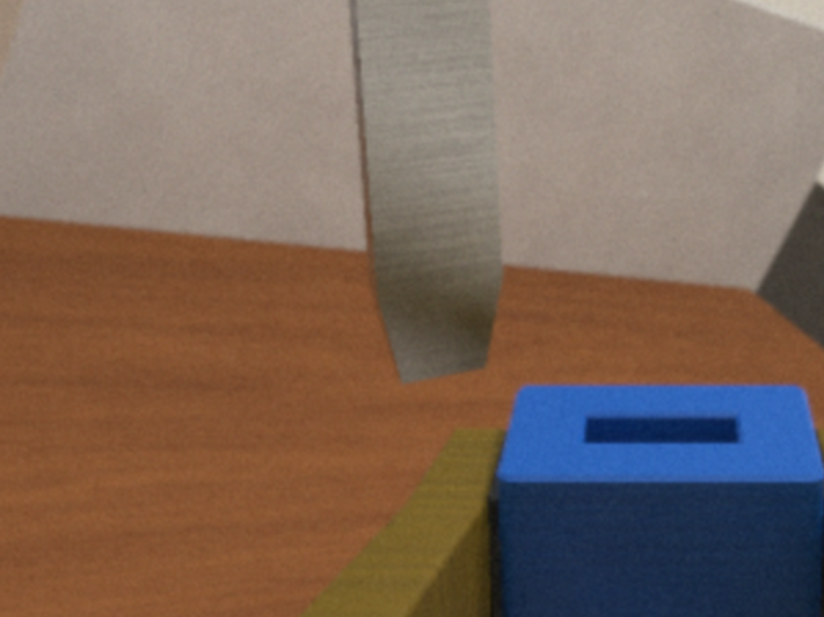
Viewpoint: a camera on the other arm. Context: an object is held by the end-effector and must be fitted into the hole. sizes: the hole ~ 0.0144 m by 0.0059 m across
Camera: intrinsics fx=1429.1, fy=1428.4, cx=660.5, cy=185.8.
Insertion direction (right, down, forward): [0.00, 0.96, 0.27]
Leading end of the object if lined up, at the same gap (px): [660, 322]
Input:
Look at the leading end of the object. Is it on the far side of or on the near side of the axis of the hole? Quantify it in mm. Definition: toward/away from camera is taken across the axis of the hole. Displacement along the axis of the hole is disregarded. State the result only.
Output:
Near side, 10.5 mm
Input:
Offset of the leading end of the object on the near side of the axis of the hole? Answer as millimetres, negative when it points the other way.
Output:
10.5
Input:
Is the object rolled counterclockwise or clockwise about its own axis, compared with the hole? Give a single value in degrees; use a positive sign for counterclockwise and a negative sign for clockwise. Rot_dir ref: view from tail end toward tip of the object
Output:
27
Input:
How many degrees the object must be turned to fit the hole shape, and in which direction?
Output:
27° clockwise
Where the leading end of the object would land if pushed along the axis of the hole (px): [447, 487]
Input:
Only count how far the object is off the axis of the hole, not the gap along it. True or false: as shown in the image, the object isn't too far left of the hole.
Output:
False
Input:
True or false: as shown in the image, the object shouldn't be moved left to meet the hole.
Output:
True
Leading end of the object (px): [442, 373]
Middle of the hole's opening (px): [660, 427]
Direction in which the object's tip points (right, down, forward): [0.02, 0.97, 0.24]
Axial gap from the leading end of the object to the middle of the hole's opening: 10.5 mm
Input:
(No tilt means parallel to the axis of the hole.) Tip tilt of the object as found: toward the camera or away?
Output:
As found, the tip is tilted 2° toward the camera.
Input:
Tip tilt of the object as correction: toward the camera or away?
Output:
As correction, the tip should be tilted 2° away from the camera.
